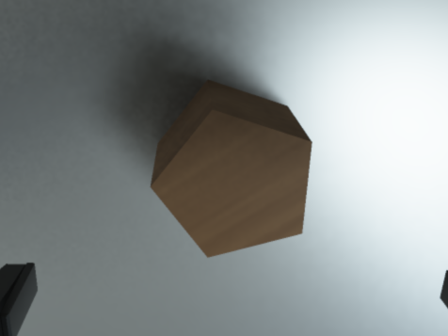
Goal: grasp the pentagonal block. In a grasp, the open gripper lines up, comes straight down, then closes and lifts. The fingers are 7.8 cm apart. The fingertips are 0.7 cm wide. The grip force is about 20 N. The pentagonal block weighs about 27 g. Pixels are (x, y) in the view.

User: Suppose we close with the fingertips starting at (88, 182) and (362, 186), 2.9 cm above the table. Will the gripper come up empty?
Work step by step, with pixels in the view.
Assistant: Way in: clear.
The fingers overlap it by 0.4 cm from their tips.
Width at the pads: 4.2 cm
Once gripped, the pads press on it head-on.
Weight: about 27 g
Center of mass: (231, 164), 0.3 cm horizontally from the middle of where it's gripped
The pads can hold that.
Answer: No
